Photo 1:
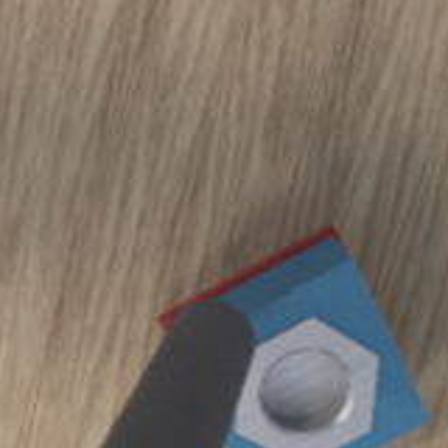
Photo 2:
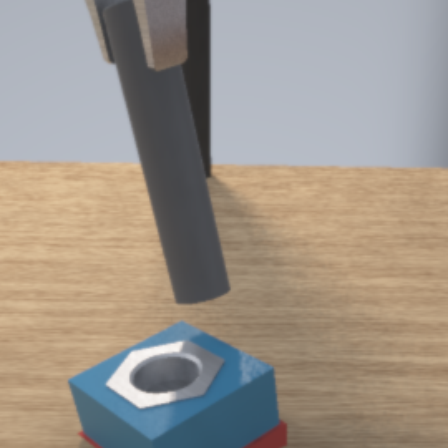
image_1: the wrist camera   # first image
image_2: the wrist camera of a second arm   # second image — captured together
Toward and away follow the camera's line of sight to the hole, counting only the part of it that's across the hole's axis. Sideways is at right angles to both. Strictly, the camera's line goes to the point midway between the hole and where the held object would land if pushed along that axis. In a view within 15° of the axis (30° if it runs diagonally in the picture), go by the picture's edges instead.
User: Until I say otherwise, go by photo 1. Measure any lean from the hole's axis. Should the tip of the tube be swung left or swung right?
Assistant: It should be swung left.
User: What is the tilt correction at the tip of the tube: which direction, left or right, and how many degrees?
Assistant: Left, 15°
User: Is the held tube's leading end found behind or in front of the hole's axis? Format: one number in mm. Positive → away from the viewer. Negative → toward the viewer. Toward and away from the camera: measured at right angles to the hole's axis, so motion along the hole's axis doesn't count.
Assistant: -32.2
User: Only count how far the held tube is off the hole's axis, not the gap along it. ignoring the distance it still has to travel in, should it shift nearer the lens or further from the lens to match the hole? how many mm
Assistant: further from the lens, 32.2 mm
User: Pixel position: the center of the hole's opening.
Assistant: [307, 394]
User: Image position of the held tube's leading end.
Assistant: [212, 341]
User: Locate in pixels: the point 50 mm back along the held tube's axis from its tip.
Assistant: [174, 426]
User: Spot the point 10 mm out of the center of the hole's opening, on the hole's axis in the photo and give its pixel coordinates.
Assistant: [313, 407]
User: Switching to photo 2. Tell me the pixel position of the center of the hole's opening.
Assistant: [165, 372]
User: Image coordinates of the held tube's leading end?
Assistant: [203, 295]
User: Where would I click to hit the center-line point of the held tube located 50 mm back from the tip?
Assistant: [174, 175]
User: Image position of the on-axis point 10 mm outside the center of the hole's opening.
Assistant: [161, 351]
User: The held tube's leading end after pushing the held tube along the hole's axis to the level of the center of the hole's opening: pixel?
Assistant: [207, 325]
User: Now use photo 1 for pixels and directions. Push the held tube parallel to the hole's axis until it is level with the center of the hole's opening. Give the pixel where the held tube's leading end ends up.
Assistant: [208, 324]
